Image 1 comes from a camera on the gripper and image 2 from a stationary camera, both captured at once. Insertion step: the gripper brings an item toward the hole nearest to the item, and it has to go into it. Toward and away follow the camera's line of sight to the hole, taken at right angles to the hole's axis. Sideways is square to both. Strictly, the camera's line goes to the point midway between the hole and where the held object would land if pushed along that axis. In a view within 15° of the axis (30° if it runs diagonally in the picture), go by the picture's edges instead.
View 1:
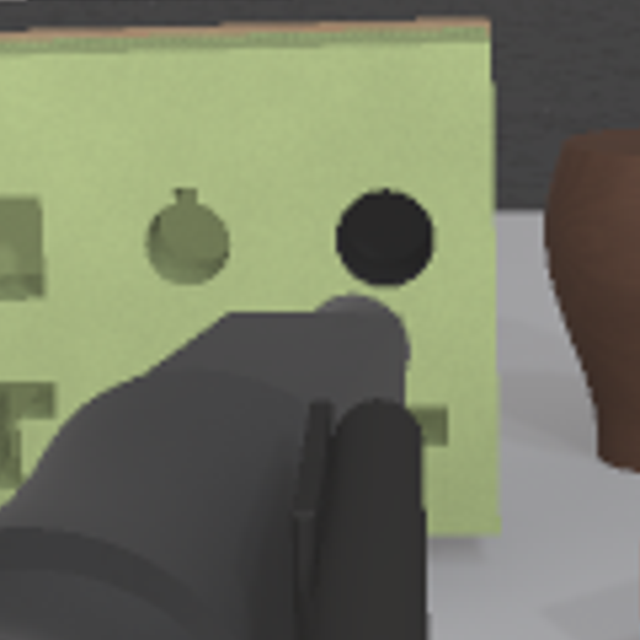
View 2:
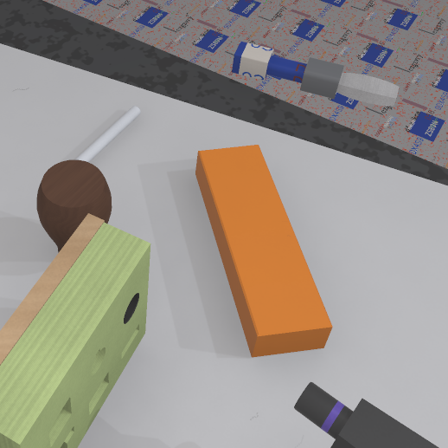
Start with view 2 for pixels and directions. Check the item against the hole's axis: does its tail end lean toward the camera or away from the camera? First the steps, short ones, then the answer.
If it were straight, the item would be seen about 90° from end-on
It's seen about 86° from end-on
Its tail end leans 90 - 86 = 4° toward the camera, so its leading end points away from the camera
So: toward
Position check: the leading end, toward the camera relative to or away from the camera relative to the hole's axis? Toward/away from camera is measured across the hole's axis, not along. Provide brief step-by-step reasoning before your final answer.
Leading end at [302, 394], hole at [131, 308]
Gap along the axis ≈ 59.6 mm
Pushed straight in, it lands at [129, 308]
Its miss has a component of 1.8 px toward the camera
Scale that way ≈ 0.72 px/mm
Offset = 1.8 / 0.72 = 2.5 mm
So: toward
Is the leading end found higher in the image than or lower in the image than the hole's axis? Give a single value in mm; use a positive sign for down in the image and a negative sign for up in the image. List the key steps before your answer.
Leading end at [302, 394], hole at [131, 308]
Gap along the axis ≈ 59.6 mm
Pushed straight in, it lands at [129, 308]
Its miss has a component of 1.7 px down in the image
Scale that way ≈ 3.04 px/mm
Offset = 1.7 / 3.04 = 0.6 mm
So: 0.6
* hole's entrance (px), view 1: [385, 239]
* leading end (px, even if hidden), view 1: [356, 347]
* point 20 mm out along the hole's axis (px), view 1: [383, 275]
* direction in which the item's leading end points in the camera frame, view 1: [0.21, -0.22, 0.95]
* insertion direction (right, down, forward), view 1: [0.02, -0.20, 0.98]
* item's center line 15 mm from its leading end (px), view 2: [347, 427]
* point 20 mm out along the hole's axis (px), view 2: [185, 334]
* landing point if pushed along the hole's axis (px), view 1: [369, 222]
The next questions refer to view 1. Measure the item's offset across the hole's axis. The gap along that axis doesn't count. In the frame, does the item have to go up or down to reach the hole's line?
It has to go down in the frame.
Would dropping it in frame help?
Yes
